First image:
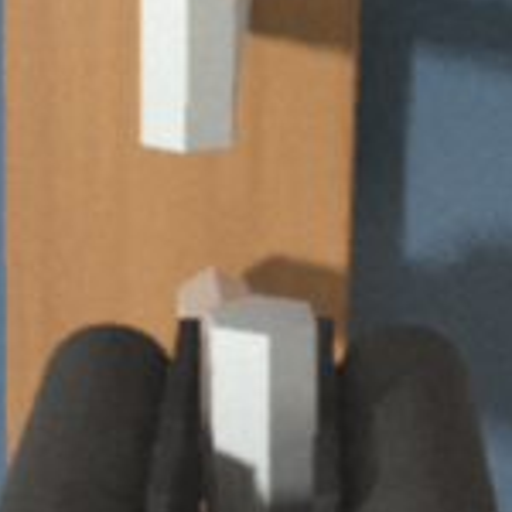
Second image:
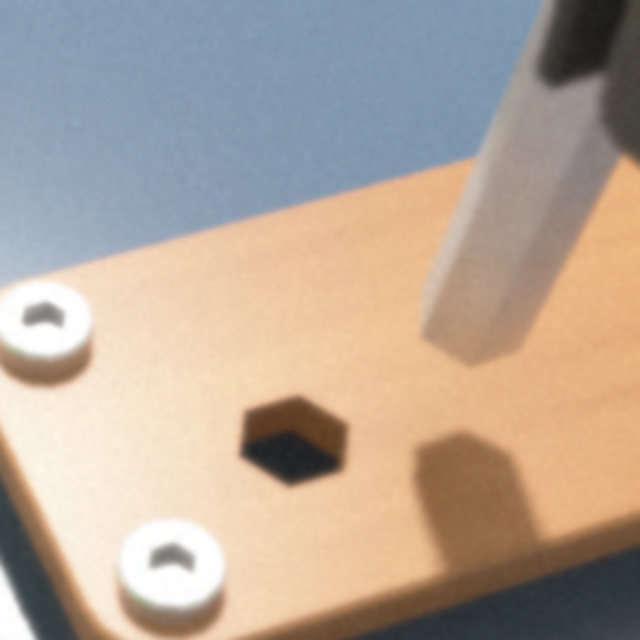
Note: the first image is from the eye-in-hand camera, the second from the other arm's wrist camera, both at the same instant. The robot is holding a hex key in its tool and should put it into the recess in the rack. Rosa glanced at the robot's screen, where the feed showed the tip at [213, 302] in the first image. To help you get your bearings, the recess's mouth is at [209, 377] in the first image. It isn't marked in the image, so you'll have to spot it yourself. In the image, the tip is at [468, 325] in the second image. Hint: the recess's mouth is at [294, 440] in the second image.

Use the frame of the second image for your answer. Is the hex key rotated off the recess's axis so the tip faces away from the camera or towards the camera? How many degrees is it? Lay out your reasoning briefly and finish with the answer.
If it were straight, the hex key would be seen about 45° from end-on
It's seen about 40° from end-on
Its tail end leans 45 - 40 = 5° towards the camera, so its tip points away from the camera
Answer: 5° away
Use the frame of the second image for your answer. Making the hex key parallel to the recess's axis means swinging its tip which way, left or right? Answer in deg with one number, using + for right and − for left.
4
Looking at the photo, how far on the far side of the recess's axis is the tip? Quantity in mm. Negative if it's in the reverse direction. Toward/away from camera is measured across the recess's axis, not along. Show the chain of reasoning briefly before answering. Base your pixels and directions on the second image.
The second image: tip at [468, 325], recess at [294, 440]
The first image: tip at [213, 302], recess at [209, 377]
Let g be the gap along the axis, d the offset away from the second image's camera, and s the offset to the right in the second image
s ≈ 8.2 mm
In the second image it looks 8.8 mm out along the axis: 0.65 g + 0.76 d - 0.04 s = 8.8
In the first image it looks -6.5 mm out along the axis: 0.38 g - 0.49 d - 0.78 s = -6.5
Solving: g = 7.2 mm, d = 5.8 mm
Answer: 5.8
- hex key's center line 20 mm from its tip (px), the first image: [231, 392]
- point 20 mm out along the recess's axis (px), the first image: [196, 471]
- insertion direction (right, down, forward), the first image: [0.00, -0.24, 0.97]
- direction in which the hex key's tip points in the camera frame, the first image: [-0.12, -0.24, 0.96]
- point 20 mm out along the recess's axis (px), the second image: [350, 202]
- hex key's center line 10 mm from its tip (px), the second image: [519, 216]
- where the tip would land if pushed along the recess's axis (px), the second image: [441, 404]
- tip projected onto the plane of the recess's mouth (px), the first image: [217, 275]
